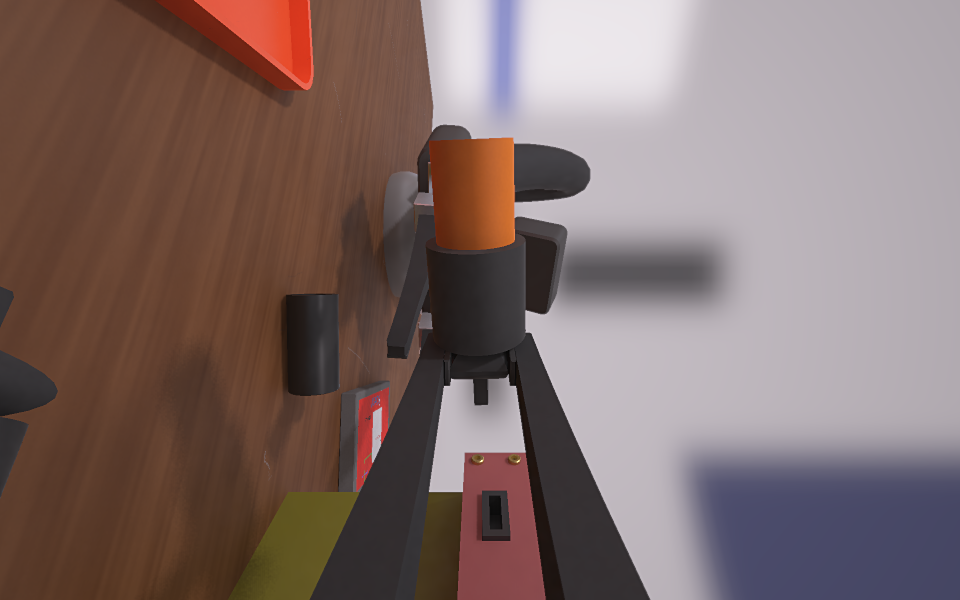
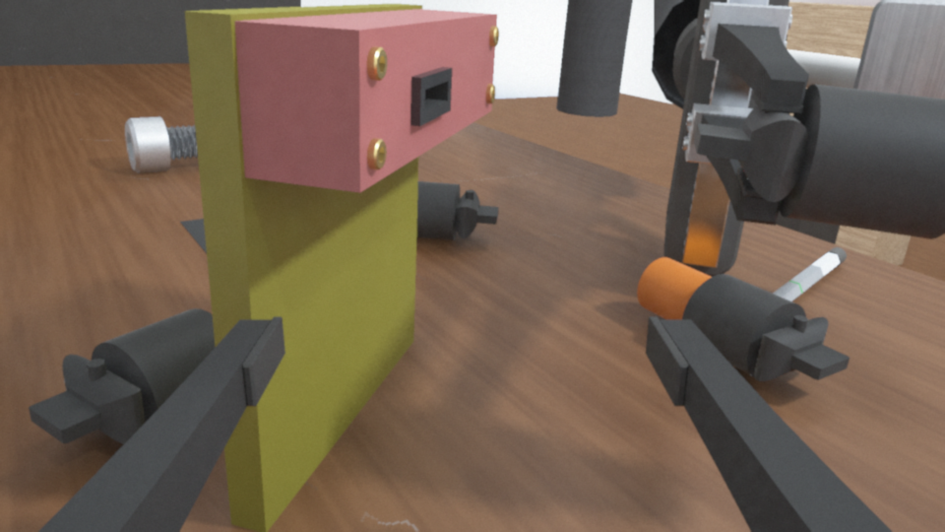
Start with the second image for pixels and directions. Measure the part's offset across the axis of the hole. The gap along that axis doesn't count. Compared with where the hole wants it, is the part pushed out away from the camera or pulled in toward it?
Pushed out

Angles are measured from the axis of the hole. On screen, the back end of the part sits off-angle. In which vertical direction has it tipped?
Down

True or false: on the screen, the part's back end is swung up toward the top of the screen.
False

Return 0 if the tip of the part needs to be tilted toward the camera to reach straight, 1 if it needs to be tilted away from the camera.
1

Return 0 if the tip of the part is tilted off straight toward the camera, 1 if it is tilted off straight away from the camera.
0

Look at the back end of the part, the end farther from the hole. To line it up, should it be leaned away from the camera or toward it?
Toward it

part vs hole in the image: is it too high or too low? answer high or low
low

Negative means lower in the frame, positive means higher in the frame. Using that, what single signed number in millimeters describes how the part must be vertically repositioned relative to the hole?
+3 mm
